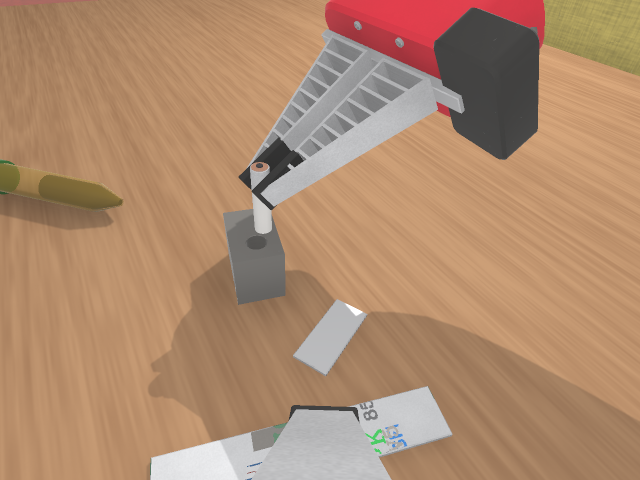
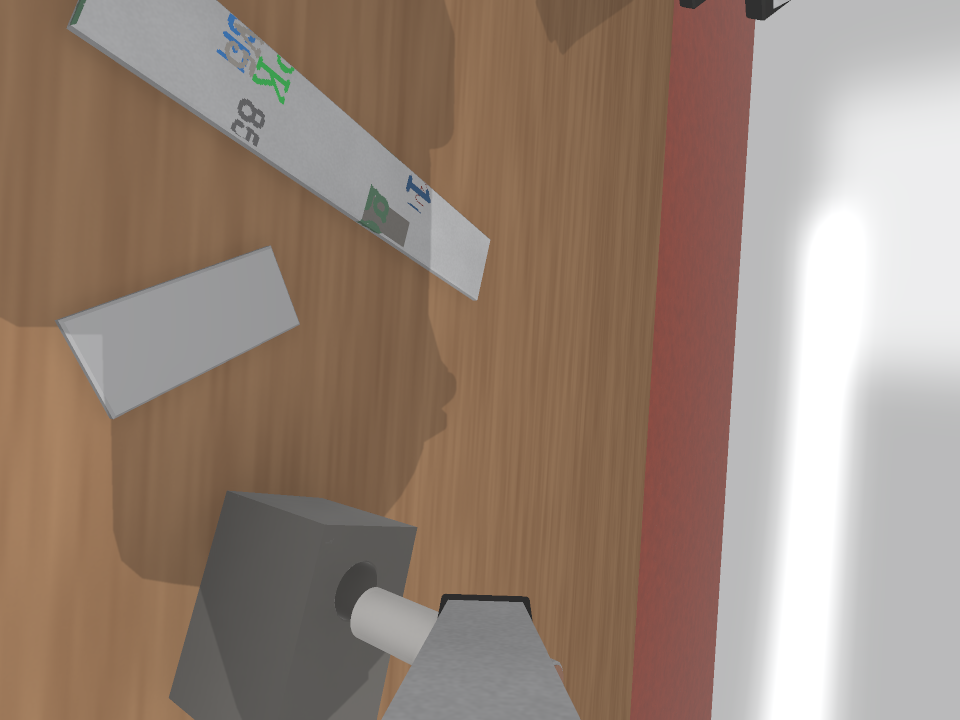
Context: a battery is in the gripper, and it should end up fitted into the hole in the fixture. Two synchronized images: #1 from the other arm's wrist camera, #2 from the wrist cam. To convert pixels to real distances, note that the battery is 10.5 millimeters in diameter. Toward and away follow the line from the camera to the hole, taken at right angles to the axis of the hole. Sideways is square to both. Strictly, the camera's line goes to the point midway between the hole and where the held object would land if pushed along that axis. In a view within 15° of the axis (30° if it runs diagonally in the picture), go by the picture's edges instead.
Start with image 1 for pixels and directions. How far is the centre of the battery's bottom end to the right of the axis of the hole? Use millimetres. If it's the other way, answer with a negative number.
5

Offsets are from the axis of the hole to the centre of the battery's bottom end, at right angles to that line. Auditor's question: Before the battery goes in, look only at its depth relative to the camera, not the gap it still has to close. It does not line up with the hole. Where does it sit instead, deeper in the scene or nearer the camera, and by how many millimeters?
Deeper in the scene, 2 mm

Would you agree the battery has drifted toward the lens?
No

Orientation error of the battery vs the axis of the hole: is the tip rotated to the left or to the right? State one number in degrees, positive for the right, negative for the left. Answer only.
0.0
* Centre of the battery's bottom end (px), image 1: (263, 228)
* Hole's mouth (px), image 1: (256, 242)
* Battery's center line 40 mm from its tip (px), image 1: (259, 173)
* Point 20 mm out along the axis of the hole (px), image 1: (254, 217)
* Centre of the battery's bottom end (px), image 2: (367, 611)
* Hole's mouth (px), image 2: (357, 591)
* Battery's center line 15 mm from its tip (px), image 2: (420, 636)
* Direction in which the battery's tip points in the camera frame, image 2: [-0.82, -0.05, 0.57]
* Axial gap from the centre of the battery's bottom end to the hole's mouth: 9 mm
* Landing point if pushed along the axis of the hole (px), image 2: (340, 599)
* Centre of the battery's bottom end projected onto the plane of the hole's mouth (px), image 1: (264, 239)

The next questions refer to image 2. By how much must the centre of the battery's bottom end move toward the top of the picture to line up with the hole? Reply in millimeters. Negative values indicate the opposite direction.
3

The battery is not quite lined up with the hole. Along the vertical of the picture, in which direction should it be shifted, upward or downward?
Upward
